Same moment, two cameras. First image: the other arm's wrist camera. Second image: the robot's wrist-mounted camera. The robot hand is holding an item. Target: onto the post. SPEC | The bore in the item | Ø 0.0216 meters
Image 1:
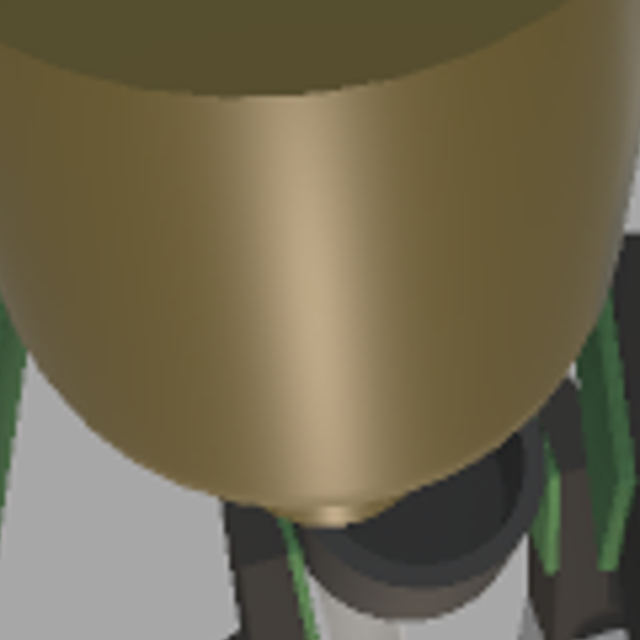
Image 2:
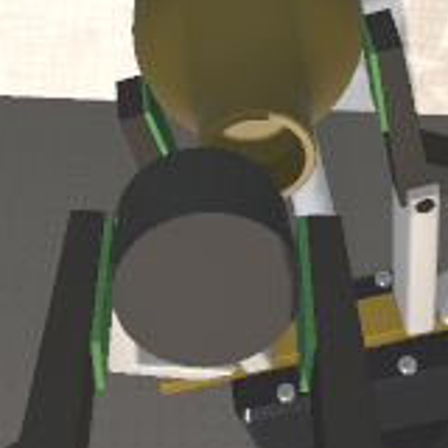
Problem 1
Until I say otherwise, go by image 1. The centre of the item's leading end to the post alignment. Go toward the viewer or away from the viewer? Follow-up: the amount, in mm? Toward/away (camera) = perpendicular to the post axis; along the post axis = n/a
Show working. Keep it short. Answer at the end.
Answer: Leading end at (419, 458), post at (327, 424)
Gap along the axis ≈ 16.8 mm
Pushed straight on, it lands at (420, 388)
Its miss has a component of 31.9 px away from the viewer
Scale that way ≈ 9.88 px/mm
Offset = 31.9 / 9.88 = 3.2 mm
=> 3.2 mm toward
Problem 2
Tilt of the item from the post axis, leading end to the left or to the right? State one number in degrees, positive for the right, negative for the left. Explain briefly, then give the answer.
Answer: Leading end at (419, 458)
10 mm back along its center line: (410, 482)
If it were straight, that would be at (418, 495)
The difference has a component of 7.8 px to the left
At about 9.43 px/mm, that's 7.8 / 9.43 = 0.8 mm
Its rear end leans asin(0.8 / 10) = 5° that way, so its leading end points to the right
=> 5
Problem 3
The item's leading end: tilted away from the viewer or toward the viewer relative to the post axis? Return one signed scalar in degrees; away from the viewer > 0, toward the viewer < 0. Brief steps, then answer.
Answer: Leading end at (419, 458)
10 mm back along its center line: (410, 482)
If it were straight, that would be at (418, 495)
The difference has a component of 12.1 px away from the viewer
At about 8.91 px/mm, that's 12.1 / 8.91 = 1.4 mm
Its rear end leans asin(1.4 / 10) = 8° that way, so its leading end points toward the viewer
=> -8
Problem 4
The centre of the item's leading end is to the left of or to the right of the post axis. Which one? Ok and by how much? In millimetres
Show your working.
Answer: Leading end at (419, 458), post at (327, 424)
Gap along the axis ≈ 16.8 mm
Pushed straight on, it lands at (420, 388)
Its miss has a component of 94.0 px to the right
Scale that way ≈ 10.73 px/mm
Offset = 94.0 / 10.73 = 8.8 mm
=> 8.8 mm right
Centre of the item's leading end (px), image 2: (201, 221)
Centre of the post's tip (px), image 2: (257, 160)
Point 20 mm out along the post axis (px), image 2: (262, 240)
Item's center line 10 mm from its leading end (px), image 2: (204, 258)
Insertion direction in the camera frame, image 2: [-0.02, -0.64, 0.77]
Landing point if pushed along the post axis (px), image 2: (201, 155)
